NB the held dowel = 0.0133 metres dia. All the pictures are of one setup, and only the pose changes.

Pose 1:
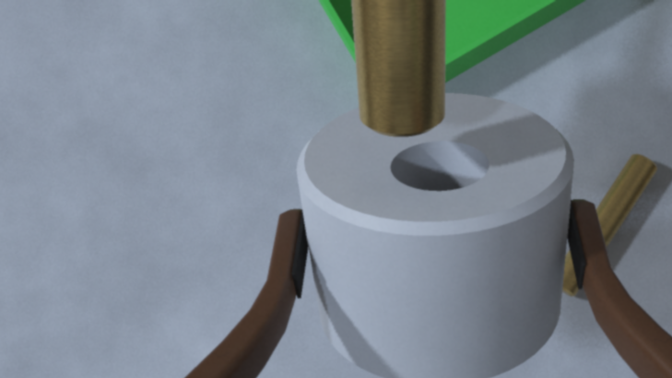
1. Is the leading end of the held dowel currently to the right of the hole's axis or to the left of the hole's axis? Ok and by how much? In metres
Left, 0.0056 m
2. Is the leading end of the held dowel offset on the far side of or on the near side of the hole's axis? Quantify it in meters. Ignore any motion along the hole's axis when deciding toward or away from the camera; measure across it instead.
Near side, 0.0011 m
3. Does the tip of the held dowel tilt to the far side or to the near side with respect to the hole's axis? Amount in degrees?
0 degrees
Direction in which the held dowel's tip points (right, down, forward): [0.01, 0.81, 0.59]

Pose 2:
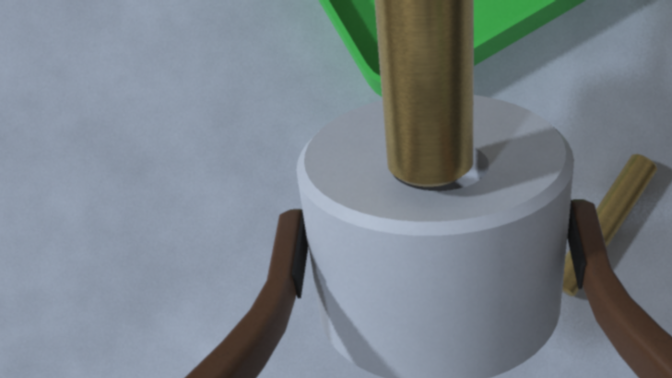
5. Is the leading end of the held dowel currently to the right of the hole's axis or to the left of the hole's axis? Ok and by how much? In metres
Left, 0.0015 m
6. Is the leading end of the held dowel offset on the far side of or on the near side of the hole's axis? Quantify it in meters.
Near side, 0.0060 m
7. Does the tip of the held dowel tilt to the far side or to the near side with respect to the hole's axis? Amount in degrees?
0 degrees
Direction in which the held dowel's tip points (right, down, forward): [0.04, 0.80, 0.59]
